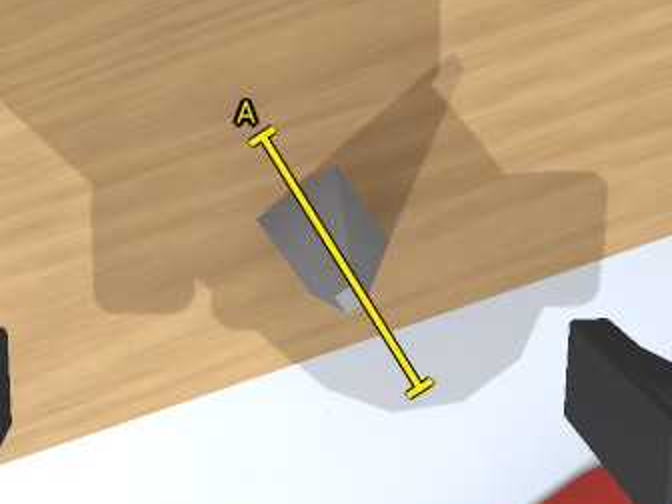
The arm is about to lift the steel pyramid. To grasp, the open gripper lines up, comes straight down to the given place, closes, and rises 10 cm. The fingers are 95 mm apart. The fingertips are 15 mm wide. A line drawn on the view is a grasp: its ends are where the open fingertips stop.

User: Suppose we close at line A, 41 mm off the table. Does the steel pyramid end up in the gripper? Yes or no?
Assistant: Yes
